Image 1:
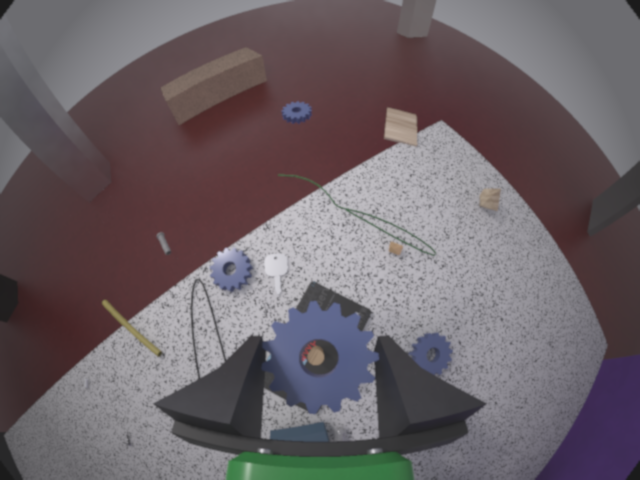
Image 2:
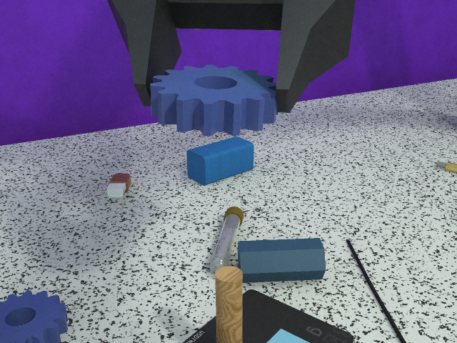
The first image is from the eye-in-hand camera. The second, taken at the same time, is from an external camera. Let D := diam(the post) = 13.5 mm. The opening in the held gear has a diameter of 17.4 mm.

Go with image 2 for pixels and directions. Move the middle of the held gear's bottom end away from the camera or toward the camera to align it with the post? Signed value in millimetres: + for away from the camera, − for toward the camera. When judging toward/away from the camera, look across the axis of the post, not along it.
7
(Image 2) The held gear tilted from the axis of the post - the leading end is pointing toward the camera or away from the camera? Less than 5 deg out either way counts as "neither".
neither
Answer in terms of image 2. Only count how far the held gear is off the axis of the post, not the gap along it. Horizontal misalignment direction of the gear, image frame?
left
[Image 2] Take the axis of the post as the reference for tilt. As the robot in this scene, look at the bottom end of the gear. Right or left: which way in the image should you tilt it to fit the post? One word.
right
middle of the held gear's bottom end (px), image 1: [320, 357]
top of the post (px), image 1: [315, 357]
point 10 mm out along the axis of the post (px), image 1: [315, 358]
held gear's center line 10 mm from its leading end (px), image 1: [319, 358]
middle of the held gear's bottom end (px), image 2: [214, 111]
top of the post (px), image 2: [228, 273]
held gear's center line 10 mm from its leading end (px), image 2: [215, 88]
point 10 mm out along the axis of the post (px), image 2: [228, 256]
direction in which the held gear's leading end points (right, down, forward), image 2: [-0.04, 0.89, 0.46]
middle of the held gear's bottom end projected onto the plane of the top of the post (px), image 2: [218, 282]
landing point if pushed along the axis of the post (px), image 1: [320, 348]
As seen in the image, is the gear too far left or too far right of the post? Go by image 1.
Too far right
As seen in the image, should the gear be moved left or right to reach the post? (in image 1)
Left
